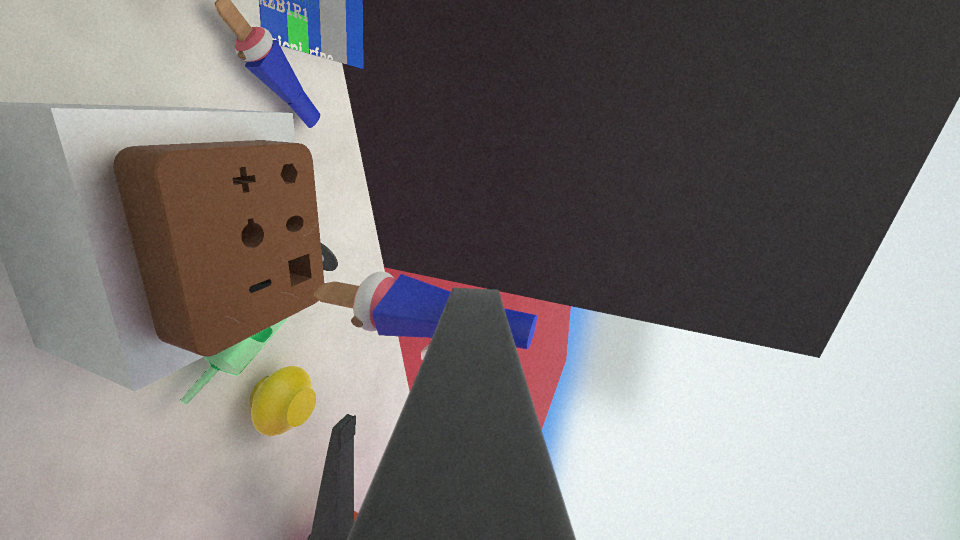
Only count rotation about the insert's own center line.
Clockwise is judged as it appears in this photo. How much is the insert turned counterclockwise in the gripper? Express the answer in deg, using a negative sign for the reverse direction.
19
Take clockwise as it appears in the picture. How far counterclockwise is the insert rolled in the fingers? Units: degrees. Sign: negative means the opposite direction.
19
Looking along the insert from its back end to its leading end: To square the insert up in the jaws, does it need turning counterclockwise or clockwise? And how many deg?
clockwise, 19°
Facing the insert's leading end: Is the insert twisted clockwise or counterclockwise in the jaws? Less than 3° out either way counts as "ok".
clockwise
